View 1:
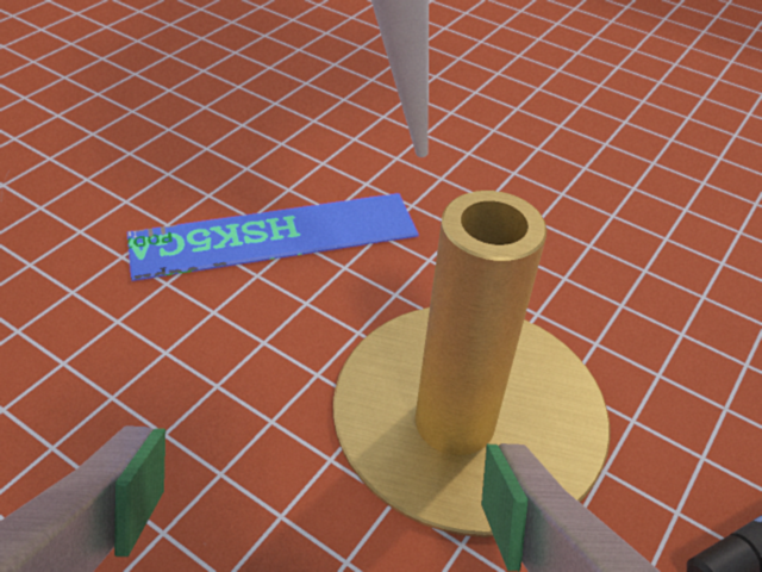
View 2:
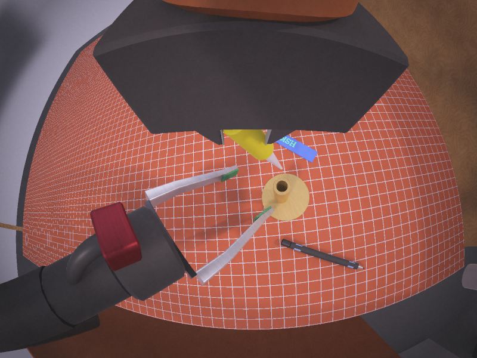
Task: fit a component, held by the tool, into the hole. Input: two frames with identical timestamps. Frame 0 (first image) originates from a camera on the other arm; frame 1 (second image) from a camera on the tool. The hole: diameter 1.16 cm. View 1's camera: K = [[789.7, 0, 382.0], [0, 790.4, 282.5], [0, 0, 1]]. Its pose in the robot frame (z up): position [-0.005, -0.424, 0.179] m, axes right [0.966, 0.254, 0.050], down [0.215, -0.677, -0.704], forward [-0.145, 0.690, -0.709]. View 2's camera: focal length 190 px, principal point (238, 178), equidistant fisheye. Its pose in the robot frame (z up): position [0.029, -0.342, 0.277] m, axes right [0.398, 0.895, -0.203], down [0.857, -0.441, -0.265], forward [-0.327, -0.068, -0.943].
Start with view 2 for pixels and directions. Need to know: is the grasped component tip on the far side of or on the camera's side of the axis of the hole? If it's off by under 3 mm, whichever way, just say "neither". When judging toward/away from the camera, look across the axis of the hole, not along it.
Far side
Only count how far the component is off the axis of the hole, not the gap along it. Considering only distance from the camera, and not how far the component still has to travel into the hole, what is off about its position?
It is too far from the camera
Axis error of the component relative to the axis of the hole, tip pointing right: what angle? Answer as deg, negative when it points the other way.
17
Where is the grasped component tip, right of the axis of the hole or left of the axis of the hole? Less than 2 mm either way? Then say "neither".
neither
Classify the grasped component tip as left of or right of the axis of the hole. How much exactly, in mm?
1.5 mm left
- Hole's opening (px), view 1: (494, 222)
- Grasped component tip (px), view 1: (422, 152)
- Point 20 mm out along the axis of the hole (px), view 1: (514, 122)
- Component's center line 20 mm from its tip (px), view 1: (409, 66)
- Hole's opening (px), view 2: (282, 186)
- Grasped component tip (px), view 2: (281, 168)
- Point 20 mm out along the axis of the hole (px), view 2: (282, 181)
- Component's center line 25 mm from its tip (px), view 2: (273, 160)
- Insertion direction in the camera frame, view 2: [0.20, 0.27, 0.94]
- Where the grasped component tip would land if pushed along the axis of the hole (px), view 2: (281, 170)
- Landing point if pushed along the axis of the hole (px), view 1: (419, 180)
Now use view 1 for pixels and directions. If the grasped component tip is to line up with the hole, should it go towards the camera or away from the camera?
Towards
